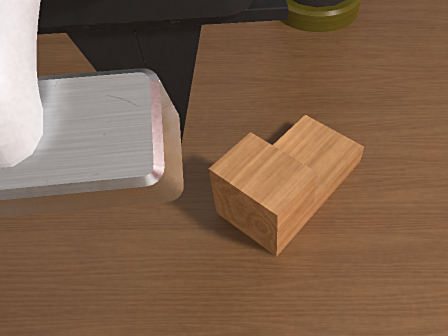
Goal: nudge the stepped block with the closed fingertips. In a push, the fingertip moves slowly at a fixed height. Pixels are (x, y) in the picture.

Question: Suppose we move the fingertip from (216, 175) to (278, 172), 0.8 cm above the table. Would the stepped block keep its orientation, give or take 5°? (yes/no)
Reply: no
